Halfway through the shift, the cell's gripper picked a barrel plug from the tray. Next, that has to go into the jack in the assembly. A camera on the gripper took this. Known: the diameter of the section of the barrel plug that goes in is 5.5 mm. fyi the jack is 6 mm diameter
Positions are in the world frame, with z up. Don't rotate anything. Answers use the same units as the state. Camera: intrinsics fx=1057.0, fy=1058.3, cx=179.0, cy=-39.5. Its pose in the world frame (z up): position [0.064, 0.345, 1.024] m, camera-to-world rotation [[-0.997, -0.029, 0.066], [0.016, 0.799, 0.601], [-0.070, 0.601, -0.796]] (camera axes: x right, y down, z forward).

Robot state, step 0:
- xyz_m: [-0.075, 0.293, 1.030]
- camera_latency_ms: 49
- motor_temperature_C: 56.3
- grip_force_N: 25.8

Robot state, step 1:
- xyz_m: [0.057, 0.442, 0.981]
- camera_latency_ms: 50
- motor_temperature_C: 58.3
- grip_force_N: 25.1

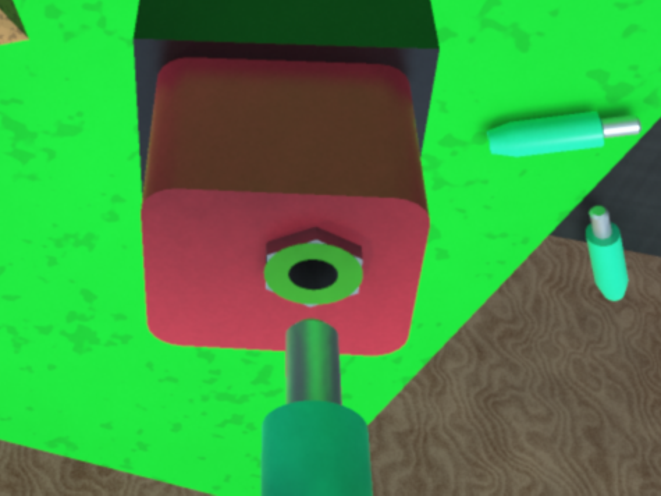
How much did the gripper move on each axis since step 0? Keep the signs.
[0.132, 0.149, -0.049]
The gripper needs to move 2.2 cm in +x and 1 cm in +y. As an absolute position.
[0.079, 0.452, 0.981]
